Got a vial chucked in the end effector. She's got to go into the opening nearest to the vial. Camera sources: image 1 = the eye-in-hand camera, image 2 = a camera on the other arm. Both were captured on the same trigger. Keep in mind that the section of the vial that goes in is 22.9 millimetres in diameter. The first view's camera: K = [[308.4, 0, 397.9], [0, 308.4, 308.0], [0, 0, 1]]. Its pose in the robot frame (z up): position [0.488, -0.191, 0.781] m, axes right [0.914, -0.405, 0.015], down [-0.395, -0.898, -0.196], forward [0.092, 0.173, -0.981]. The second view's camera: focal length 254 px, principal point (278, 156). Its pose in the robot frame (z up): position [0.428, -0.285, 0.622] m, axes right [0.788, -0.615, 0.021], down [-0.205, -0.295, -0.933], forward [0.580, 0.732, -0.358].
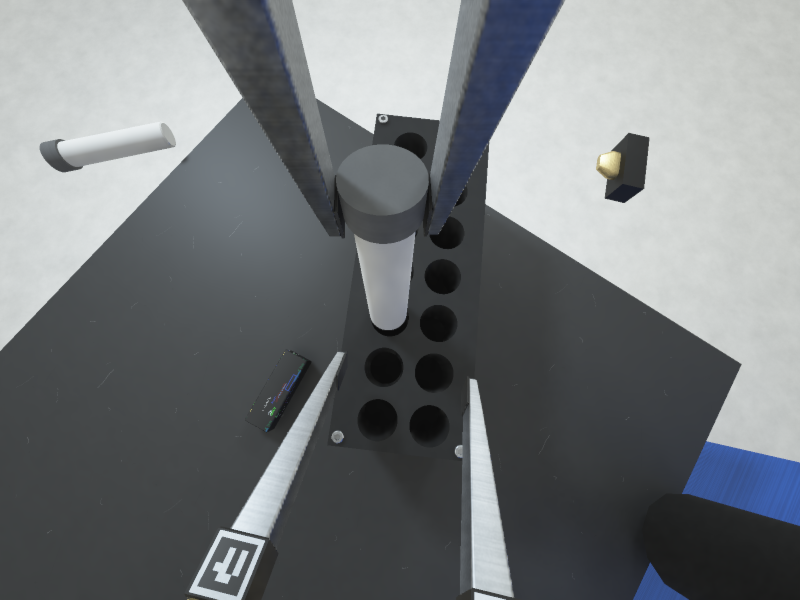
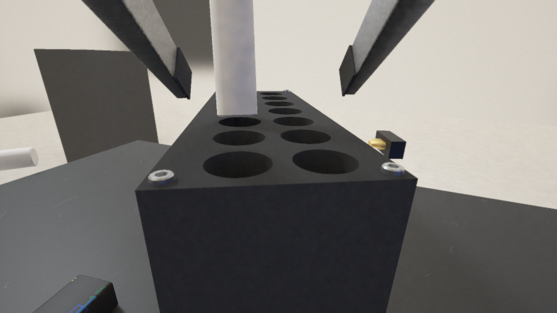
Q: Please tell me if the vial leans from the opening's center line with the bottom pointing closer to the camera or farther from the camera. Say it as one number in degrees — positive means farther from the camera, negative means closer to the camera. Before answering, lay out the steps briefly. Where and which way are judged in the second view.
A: If it were straight, the vial would be seen about 78° from end-on
It's seen about 89° from end-on
Its back end leans 89 - 78 = 11° farther from the camera, so its bottom points closer to the camera
Answer: -11
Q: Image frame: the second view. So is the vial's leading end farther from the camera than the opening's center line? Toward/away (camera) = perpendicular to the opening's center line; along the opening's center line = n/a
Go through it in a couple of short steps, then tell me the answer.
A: Bottom at (237, 116), opening at (240, 121)
Gap along the axis ≈ 2.6 mm
Pushed straight in, it lands at (237, 120)
Its miss has a component of 0.9 px farther from the camera
Scale that way ≈ 0.4 px/mm
Offset = 0.9 / 0.4 = 2.2 mm
Answer: Yes
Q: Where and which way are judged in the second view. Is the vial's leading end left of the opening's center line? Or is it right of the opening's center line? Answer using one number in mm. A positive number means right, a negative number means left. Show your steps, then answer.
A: Bottom at (237, 116), opening at (240, 121)
Gap along the axis ≈ 2.6 mm
Pushed straight in, it lands at (237, 120)
Its miss has a component of 2.2 px left
Scale that way ≈ 1.76 px/mm
Offset = 2.2 / 1.76 = 1.2 mm
Answer: -1.2
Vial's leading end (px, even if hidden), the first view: (388, 313)
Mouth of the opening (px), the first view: (389, 317)
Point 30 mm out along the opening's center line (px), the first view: (389, 308)
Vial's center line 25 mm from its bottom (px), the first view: (387, 296)
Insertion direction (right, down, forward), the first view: [-0.01, 0.20, 0.98]
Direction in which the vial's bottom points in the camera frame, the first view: [-0.01, 0.38, 0.93]
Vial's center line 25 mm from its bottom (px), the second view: (235, 71)
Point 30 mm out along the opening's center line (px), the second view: (238, 66)
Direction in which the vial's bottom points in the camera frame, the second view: [0.03, 0.98, 0.18]
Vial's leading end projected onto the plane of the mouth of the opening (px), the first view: (388, 314)
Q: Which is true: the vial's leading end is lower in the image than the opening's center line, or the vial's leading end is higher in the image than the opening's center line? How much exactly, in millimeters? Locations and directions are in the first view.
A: 2.3 mm higher
